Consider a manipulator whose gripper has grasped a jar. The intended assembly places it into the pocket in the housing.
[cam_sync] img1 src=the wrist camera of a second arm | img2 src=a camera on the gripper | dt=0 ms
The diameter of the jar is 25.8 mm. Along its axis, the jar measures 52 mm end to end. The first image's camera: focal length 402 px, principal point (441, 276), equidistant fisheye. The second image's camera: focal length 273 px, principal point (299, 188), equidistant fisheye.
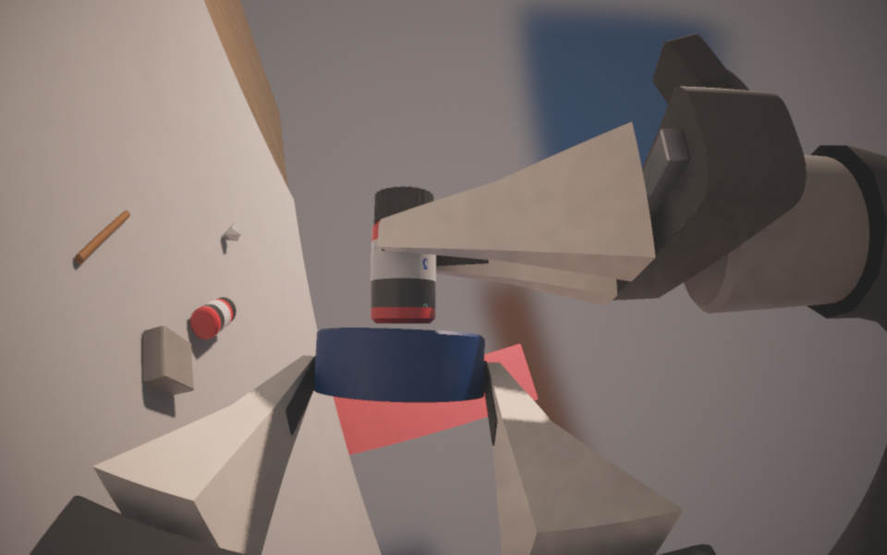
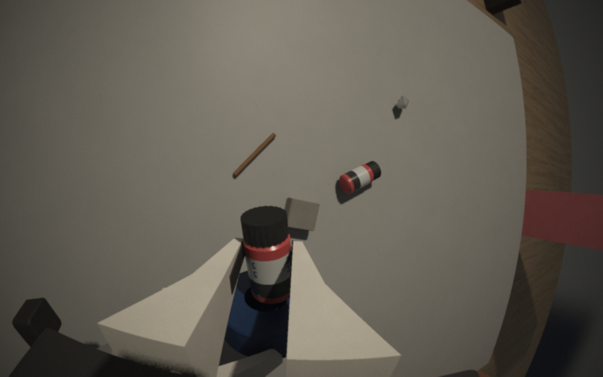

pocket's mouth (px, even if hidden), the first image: (397, 334)
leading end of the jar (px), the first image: (403, 323)
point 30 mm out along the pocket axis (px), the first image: (400, 258)
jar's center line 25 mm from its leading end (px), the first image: (403, 261)
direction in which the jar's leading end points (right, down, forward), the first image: [0.01, 0.99, -0.12]
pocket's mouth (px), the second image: (265, 296)
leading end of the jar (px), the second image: (273, 291)
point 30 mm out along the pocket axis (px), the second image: (264, 257)
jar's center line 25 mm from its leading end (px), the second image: (268, 258)
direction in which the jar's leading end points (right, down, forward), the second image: [0.05, 0.94, 0.34]
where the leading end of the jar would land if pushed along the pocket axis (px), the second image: (273, 297)
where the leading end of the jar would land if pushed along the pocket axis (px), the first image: (402, 335)

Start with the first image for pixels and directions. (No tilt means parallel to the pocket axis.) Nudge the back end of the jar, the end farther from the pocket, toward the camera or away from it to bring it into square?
Away from it

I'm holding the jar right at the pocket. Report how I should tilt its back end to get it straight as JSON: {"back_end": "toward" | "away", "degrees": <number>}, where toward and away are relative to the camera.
{"back_end": "away", "degrees": 5}

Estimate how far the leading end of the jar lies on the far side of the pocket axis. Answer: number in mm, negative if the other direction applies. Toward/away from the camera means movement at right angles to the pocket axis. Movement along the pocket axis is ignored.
4.3

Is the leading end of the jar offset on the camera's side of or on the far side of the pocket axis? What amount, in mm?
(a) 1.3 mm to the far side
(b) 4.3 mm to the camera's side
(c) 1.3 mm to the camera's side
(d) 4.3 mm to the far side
d

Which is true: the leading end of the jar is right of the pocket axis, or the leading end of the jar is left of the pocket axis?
right

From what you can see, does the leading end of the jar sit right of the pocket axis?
yes

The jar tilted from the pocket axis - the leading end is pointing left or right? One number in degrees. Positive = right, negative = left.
2
